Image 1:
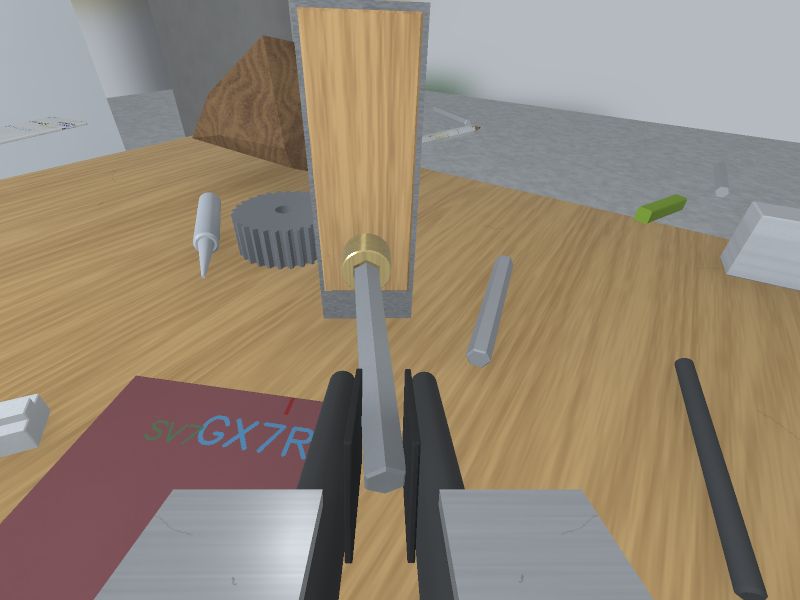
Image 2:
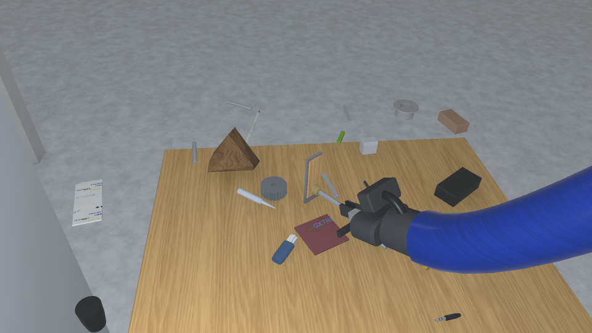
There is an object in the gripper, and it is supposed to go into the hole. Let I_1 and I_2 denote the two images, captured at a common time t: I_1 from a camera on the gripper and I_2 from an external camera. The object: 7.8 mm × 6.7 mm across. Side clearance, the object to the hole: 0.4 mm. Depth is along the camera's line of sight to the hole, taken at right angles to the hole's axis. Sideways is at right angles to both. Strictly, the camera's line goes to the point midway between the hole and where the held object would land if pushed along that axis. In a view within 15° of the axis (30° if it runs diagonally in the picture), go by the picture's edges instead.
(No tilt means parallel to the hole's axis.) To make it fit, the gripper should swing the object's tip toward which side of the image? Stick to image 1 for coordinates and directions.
Right
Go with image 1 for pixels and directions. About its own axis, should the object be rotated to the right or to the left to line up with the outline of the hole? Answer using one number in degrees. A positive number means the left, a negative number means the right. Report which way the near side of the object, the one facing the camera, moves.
0
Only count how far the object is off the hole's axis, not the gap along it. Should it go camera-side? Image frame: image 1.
No.
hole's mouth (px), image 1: (366, 272)
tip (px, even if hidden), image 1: (366, 273)
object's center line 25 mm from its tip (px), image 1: (371, 331)
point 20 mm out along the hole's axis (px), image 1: (365, 316)
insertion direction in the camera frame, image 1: [-0.05, -0.60, 0.80]
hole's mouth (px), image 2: (318, 191)
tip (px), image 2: (319, 191)
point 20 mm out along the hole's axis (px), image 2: (327, 198)
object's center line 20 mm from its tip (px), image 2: (329, 198)
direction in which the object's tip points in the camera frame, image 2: [-0.71, -0.46, 0.53]
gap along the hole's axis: 1.7 mm
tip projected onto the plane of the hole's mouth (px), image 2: (318, 191)
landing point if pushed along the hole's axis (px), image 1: (366, 270)
